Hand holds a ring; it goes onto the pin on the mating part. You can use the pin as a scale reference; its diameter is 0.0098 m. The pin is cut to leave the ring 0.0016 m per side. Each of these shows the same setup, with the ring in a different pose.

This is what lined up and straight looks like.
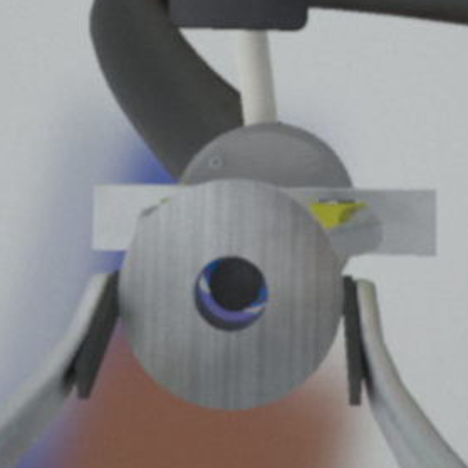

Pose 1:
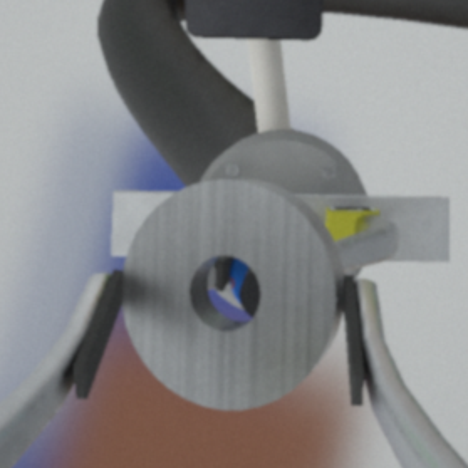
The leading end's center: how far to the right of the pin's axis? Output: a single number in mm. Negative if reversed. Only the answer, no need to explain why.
-4.2
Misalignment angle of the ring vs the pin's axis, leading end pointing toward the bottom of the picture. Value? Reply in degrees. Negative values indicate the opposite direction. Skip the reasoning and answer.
0.2
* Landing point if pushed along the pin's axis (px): (242, 280)

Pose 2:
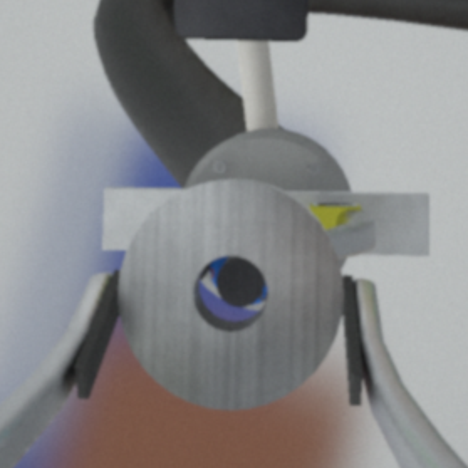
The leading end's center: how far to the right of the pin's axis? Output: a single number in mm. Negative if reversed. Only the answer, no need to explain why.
0.0
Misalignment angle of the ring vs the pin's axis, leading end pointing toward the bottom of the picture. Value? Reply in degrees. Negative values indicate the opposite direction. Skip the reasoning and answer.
0.0
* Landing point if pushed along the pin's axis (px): (240, 273)

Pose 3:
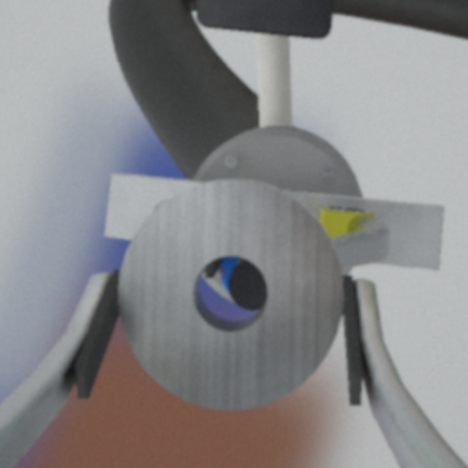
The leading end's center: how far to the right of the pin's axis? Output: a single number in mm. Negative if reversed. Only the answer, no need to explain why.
-3.1
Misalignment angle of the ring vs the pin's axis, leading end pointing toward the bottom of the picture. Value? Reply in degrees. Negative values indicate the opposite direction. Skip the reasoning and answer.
0.0
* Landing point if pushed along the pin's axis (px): (237, 279)

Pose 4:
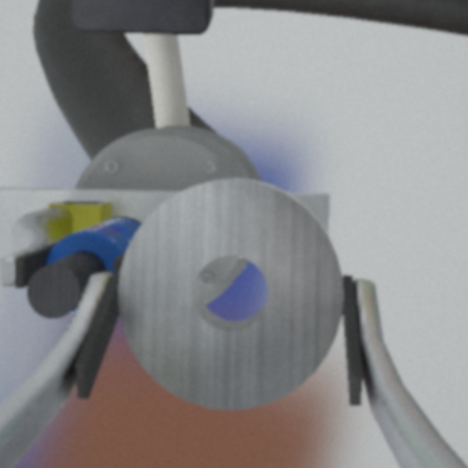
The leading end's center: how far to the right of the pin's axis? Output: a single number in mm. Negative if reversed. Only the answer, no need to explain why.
33.5
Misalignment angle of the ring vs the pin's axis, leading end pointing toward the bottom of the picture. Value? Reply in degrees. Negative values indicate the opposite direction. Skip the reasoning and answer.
0.0
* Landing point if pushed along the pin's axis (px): (234, 284)

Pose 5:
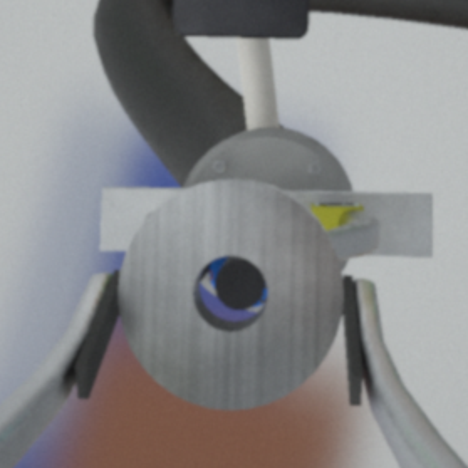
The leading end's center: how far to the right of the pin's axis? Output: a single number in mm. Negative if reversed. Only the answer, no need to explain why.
-0.2
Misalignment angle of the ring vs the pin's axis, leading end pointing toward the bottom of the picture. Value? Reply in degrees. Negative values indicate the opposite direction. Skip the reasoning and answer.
0.0
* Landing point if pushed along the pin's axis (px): (238, 277)

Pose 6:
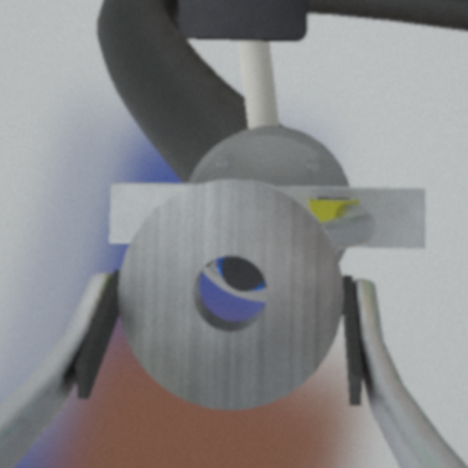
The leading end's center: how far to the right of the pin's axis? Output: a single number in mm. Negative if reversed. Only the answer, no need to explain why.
0.0
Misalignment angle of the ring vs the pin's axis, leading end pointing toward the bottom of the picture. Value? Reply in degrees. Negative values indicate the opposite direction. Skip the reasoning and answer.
0.0
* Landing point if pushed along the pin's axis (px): (243, 266)
